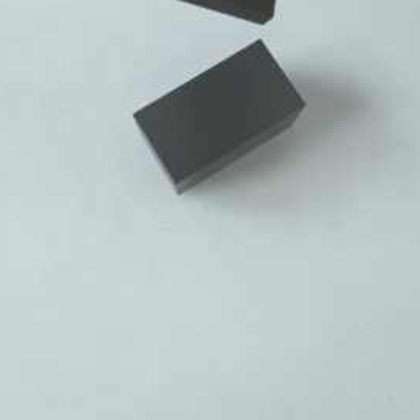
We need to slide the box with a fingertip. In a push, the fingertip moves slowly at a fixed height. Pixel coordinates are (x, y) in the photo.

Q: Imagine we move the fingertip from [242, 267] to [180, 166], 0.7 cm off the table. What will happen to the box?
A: It slides, and turns clockwise by about 30° (seen from above).

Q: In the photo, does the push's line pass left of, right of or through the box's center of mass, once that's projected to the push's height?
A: Left of it
